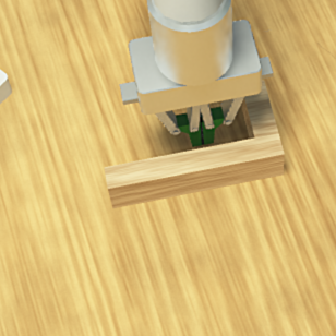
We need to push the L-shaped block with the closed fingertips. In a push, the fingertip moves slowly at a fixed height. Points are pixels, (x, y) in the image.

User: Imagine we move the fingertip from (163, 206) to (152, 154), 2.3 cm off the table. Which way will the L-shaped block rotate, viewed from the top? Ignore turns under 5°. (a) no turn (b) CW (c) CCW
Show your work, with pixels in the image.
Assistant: In the image, it goes mostly up.
The center of mass is at (213, 157). Projected to the push's height, it's at (212, 153).
The push's line passes left of the center of mass.
Pushing up, left of the center of mass, turns it clockwise.
Answer: b
